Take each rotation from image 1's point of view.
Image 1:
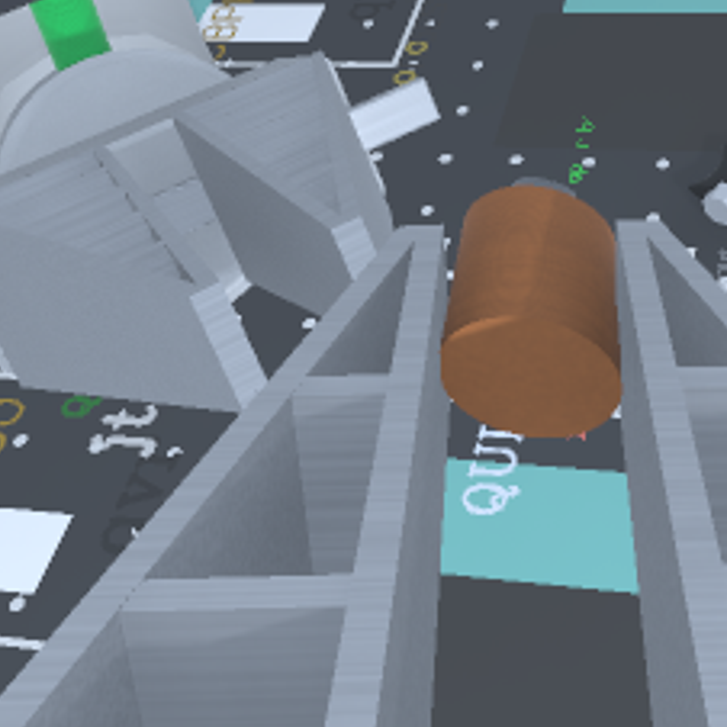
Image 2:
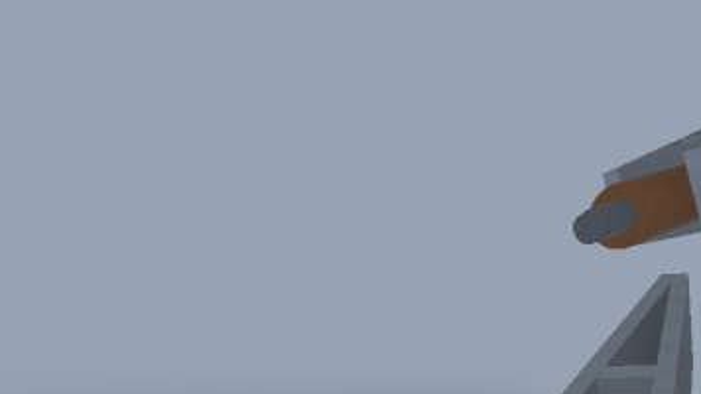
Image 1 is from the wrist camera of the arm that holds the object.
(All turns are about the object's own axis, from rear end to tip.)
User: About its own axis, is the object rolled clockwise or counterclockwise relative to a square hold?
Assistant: clockwise

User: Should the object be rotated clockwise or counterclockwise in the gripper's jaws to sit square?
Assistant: counterclockwise
